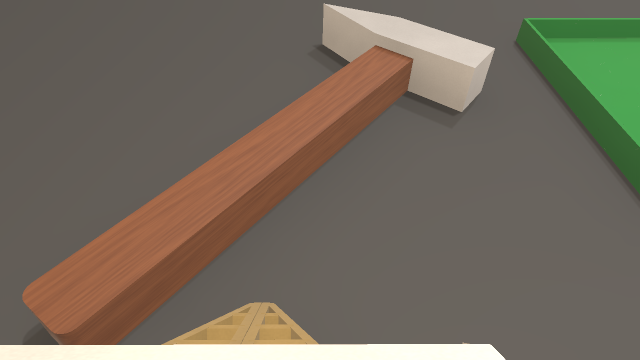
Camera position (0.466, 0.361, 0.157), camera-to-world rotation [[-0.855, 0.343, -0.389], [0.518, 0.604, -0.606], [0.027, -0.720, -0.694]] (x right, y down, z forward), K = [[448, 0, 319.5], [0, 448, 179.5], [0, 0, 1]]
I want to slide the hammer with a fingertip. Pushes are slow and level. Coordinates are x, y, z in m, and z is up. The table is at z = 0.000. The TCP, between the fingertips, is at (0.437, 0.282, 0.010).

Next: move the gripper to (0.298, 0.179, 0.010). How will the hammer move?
It slides, and turns clockwise by about 15° (seen from above).

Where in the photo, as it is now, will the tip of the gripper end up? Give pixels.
(393, 79)
